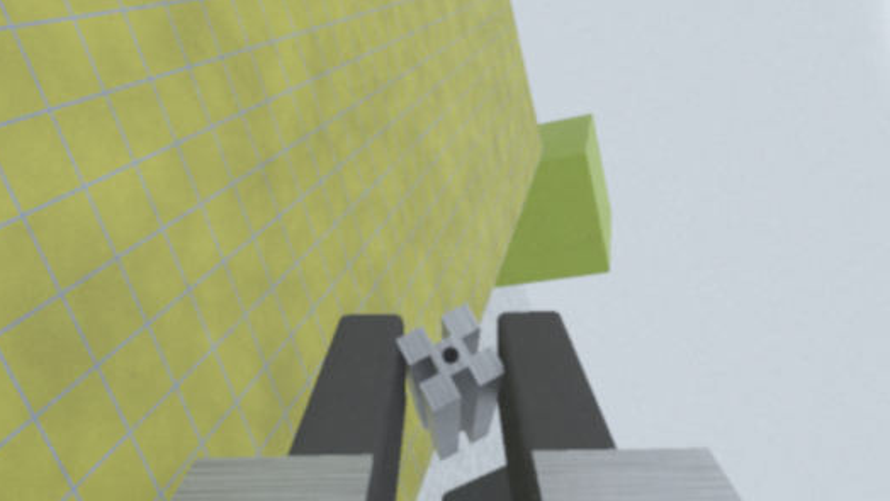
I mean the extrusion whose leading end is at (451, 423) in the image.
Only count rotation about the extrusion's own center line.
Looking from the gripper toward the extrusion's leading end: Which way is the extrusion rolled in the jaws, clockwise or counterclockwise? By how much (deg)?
28° counterclockwise

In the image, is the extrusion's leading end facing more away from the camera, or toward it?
Away

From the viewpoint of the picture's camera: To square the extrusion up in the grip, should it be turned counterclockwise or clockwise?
Clockwise
